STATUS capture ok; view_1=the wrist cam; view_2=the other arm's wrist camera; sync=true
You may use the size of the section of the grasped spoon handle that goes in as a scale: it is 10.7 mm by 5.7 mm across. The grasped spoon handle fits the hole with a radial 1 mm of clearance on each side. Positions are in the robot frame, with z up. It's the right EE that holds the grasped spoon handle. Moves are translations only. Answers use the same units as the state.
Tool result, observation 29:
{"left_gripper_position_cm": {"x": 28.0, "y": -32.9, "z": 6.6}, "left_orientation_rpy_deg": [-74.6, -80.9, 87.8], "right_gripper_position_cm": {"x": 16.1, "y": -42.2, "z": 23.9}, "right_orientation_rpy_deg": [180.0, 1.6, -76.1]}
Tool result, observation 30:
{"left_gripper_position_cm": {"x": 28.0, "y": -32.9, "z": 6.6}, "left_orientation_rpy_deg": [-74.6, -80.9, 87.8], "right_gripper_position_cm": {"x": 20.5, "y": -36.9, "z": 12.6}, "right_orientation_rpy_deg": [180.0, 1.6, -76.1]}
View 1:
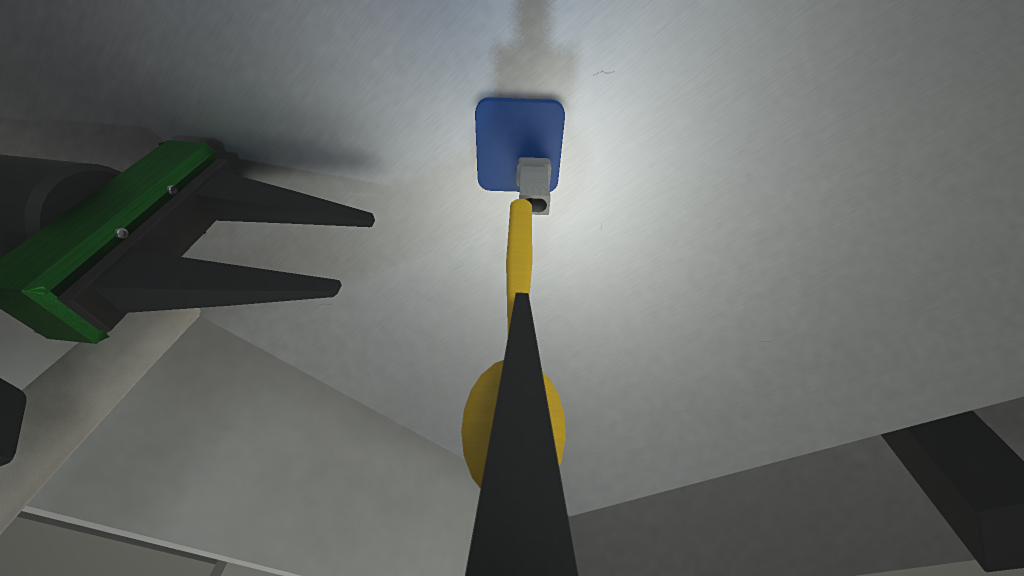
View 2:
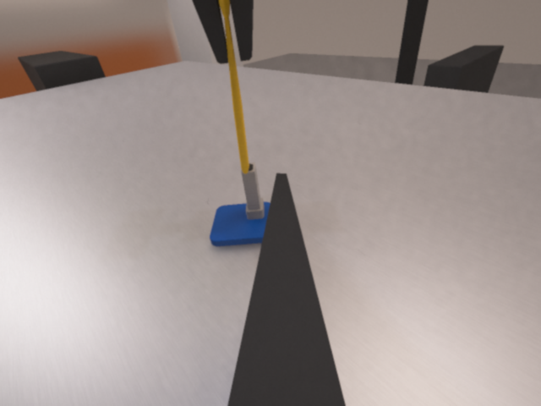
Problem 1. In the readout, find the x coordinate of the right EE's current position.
20.5
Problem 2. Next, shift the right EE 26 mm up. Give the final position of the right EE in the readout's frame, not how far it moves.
{"x": 20.5, "y": -36.9, "z": 15.2}
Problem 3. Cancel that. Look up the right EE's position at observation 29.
{"x": 16.1, "y": -42.2, "z": 23.9}
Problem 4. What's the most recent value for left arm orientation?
[-74.6, -80.9, 87.8]
